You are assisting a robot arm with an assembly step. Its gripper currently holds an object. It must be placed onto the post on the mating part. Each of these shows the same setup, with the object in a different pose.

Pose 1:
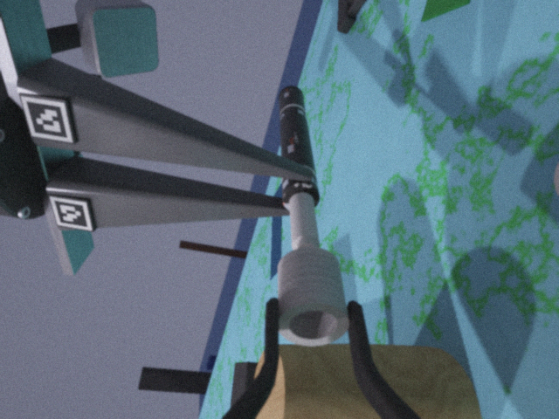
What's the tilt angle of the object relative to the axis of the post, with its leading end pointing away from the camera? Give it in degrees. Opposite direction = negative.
0
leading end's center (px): (308, 268)
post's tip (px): (306, 249)

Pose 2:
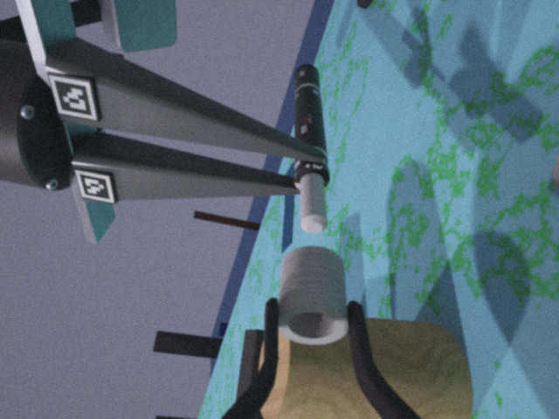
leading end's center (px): (312, 266)
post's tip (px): (314, 228)
